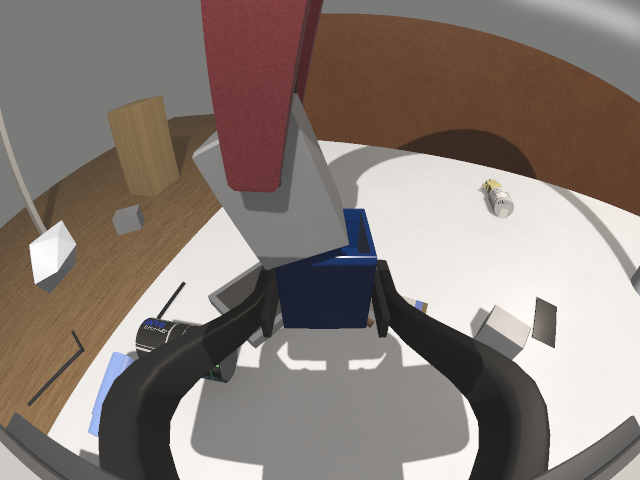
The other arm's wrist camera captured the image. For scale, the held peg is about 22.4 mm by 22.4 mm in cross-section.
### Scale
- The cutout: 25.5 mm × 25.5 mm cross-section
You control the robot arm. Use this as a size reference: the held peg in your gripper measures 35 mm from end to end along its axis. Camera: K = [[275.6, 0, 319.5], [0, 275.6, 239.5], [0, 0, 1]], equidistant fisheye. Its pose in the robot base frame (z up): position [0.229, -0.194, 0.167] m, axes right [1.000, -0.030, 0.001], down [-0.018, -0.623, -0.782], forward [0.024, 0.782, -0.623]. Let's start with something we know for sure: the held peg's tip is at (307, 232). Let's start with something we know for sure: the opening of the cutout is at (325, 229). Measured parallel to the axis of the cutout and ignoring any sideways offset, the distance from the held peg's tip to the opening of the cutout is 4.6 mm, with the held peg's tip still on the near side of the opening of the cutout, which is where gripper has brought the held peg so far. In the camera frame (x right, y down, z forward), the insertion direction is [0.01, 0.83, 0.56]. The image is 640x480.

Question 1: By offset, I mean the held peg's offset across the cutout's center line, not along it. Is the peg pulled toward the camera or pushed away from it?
pulled

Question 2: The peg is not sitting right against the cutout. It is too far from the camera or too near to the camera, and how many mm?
Too near to the camera, by 9.3 mm.

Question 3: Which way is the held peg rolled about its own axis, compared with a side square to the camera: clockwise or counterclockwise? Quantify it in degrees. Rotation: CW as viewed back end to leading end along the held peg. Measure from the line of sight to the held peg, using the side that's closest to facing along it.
16.5 deg clockwise

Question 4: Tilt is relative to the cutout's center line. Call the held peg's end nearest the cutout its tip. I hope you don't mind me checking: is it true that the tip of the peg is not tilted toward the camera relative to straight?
Yes

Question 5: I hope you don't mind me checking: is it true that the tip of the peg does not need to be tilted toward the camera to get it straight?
No

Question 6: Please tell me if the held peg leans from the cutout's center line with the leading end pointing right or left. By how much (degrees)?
20.5 deg right

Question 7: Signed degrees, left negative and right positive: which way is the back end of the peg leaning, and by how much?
-20.5°

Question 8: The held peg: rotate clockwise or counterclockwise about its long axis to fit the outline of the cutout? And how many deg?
1.5 deg clockwise

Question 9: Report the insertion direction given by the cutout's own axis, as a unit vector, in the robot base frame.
[0.01, -0.08, -1.00]

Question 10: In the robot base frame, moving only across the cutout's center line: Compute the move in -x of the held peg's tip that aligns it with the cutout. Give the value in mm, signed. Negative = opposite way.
-5.4

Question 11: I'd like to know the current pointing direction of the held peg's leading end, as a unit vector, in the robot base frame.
[0.36, 0.00, -0.93]
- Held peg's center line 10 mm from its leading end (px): (292, 204)
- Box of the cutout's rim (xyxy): [279, 210, 370, 253]
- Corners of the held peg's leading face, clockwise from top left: (277, 223), (339, 201), (346, 245), (270, 269)
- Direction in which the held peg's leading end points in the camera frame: [0.36, 0.72, 0.59]
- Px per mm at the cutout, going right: 3.2
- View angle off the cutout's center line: 58.2 deg
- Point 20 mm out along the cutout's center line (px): (325, 168)
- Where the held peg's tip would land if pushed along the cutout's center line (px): (307, 246)
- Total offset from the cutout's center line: 10.7 mm
